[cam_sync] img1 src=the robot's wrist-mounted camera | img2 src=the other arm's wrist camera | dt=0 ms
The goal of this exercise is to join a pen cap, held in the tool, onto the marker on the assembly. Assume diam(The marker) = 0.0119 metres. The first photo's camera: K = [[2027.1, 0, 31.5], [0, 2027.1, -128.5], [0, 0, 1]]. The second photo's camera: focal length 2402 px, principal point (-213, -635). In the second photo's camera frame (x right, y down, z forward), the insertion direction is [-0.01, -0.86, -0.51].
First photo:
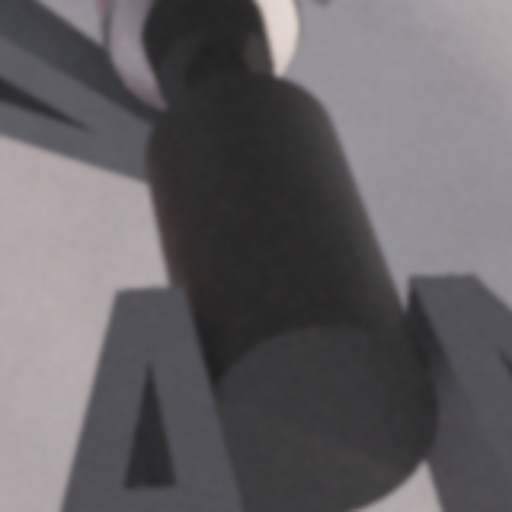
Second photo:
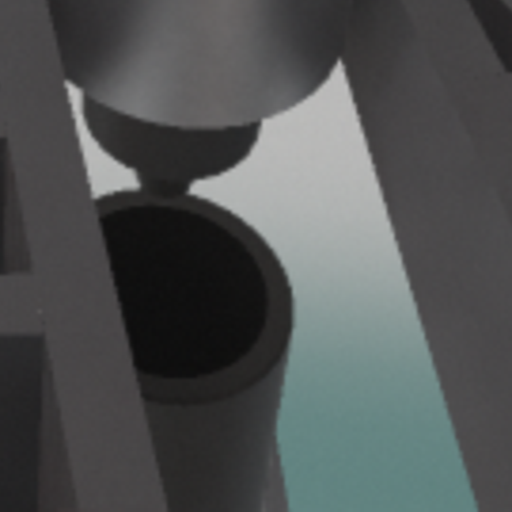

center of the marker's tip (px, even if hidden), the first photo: (226, 108)
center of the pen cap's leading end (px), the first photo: (241, 155)
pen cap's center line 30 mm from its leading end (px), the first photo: (307, 382)
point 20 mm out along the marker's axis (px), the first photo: (265, 234)
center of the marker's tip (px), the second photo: (164, 174)
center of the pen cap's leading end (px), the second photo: (164, 288)
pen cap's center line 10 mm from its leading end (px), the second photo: (151, 390)
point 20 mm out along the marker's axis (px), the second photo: (142, 386)
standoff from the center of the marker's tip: 10 mm
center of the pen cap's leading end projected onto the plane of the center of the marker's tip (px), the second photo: (175, 184)
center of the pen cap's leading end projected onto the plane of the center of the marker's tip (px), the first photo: (223, 99)

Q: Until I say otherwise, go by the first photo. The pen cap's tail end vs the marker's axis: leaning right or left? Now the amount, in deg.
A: 0 degrees
